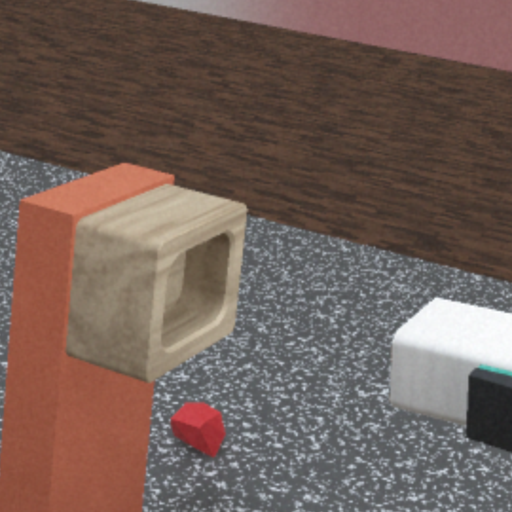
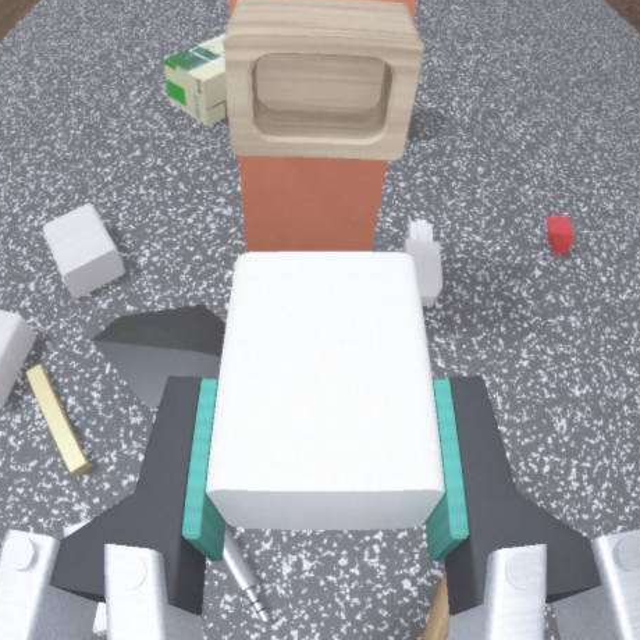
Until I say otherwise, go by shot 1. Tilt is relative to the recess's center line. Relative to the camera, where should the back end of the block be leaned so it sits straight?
Away from the camera

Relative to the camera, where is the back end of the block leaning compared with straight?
Toward the camera

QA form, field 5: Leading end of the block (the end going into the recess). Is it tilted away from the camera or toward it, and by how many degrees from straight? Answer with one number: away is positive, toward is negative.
3°

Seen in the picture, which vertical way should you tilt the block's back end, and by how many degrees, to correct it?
Down, 3°

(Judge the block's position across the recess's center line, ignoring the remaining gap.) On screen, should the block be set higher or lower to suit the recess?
lower

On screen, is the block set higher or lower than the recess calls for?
higher

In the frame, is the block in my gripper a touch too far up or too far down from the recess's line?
up

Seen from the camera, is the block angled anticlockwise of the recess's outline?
Yes

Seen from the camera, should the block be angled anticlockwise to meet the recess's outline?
No
